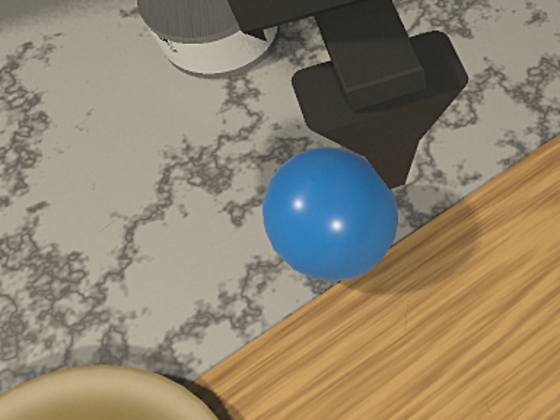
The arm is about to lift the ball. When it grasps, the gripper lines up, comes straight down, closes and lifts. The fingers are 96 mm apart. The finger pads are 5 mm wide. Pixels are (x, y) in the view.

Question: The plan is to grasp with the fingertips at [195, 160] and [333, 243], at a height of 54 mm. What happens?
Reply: A finger hits the ball on the way in.
